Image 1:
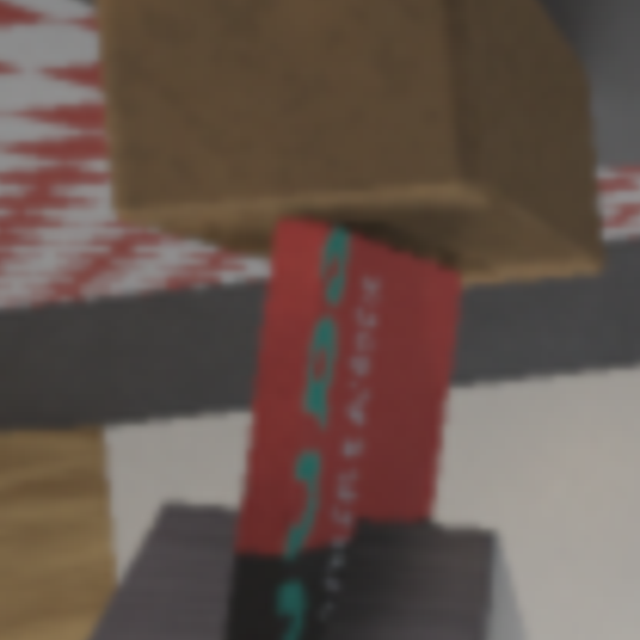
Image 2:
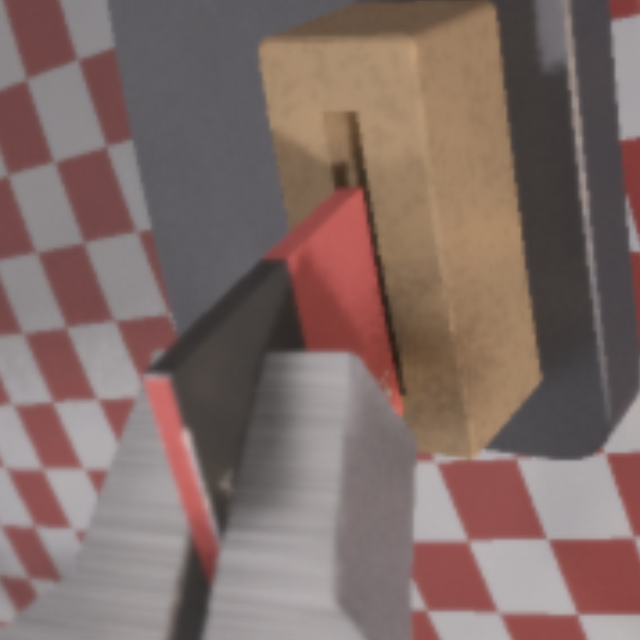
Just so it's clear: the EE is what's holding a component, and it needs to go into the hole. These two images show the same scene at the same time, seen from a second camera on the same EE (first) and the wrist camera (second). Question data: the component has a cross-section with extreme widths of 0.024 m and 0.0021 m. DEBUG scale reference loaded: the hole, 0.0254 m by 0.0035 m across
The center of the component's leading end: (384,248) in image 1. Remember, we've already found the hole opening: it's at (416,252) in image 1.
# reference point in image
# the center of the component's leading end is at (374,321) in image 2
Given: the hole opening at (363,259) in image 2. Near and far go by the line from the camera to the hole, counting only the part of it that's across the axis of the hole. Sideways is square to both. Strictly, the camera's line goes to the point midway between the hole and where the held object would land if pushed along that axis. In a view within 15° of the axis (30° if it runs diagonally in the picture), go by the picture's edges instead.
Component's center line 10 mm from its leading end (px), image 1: (361,439)
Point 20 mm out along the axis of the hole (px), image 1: (449,610)
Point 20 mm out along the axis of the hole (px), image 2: (217,371)
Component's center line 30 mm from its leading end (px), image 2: (220,528)
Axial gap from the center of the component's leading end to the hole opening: 0.4 mm
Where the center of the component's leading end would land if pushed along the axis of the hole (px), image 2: (376,319)
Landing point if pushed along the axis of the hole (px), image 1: (384,241)
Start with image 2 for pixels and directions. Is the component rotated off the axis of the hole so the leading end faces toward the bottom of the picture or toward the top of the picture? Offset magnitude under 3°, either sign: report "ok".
Up
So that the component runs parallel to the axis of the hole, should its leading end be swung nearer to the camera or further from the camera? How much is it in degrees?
Nearer, 10°
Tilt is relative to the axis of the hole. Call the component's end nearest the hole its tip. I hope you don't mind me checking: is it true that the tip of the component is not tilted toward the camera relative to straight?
Yes
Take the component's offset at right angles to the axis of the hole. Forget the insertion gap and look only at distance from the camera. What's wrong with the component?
Too far from the camera.
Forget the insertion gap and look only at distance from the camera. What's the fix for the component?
Move it toward the camera.
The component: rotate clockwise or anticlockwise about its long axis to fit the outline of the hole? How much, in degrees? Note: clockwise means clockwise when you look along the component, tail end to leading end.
0°
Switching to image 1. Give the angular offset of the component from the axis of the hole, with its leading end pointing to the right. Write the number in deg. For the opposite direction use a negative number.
+11
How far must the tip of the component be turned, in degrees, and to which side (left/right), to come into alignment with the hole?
11 degrees, left
